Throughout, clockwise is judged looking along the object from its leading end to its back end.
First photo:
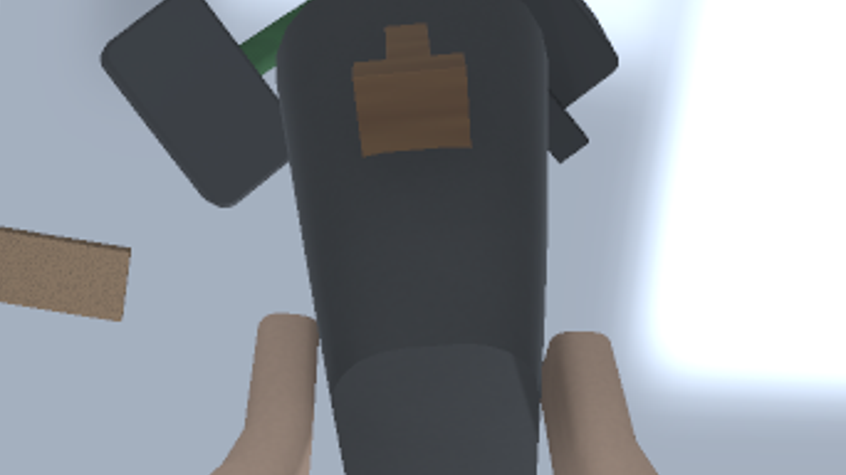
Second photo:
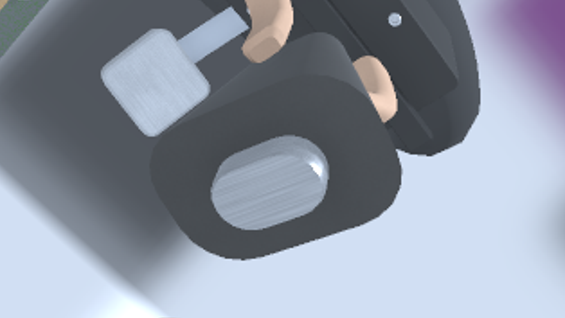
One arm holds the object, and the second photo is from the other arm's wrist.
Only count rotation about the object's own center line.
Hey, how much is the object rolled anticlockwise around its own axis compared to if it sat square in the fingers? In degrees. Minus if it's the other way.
-11
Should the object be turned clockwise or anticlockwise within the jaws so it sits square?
anticlockwise
